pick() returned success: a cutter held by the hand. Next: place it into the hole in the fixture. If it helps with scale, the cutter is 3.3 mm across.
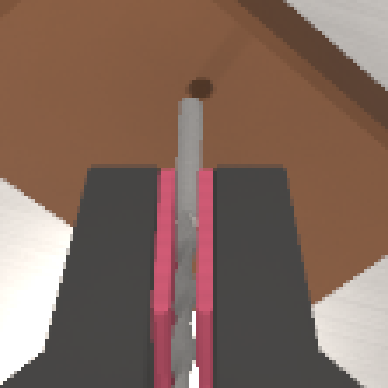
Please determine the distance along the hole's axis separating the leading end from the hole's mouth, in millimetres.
1.6
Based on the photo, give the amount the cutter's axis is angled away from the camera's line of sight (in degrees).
38
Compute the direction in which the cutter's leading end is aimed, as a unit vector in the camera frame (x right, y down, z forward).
[0.00, -0.48, 0.88]
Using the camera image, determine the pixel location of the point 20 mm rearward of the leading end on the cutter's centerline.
(188, 200)
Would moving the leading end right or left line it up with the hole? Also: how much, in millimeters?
1.6 mm right
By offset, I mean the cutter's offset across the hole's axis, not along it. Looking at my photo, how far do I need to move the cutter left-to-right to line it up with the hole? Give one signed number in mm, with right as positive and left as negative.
+1.6 mm
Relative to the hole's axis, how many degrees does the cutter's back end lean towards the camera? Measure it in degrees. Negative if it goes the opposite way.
+1
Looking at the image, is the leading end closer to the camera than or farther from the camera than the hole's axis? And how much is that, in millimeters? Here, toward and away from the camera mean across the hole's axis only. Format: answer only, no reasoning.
1.5 mm farther
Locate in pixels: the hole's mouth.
(200, 89)
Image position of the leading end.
(190, 104)
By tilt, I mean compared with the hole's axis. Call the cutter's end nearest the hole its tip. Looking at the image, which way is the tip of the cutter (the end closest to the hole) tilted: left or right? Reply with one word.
right
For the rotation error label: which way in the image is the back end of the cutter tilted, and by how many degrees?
Left, 3°
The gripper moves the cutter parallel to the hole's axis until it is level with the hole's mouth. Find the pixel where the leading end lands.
(190, 97)
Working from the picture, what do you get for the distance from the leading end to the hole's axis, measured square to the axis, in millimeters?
2.2
